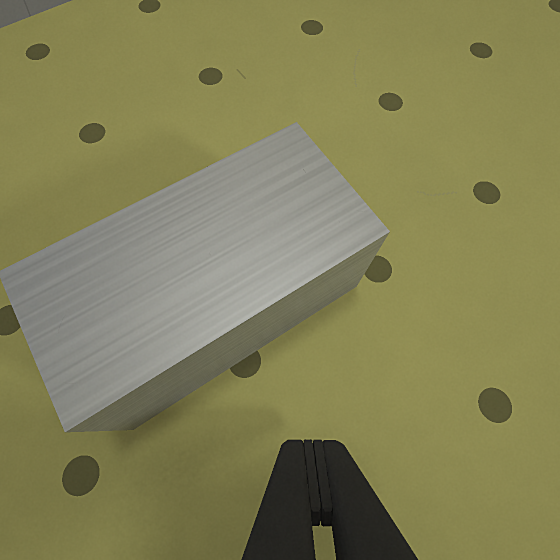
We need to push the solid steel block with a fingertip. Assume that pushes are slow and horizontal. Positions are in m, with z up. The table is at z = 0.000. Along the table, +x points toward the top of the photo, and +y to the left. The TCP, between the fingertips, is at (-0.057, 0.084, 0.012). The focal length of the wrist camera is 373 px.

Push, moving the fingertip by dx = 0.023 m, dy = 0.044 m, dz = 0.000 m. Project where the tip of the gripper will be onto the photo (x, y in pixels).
(147, 352)

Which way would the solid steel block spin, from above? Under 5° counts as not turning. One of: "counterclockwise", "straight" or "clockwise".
clockwise

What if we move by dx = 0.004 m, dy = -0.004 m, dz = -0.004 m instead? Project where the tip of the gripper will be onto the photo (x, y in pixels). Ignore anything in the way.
(326, 428)

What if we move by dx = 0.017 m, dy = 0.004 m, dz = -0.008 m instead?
(294, 379)

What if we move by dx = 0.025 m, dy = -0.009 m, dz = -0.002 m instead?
(340, 346)
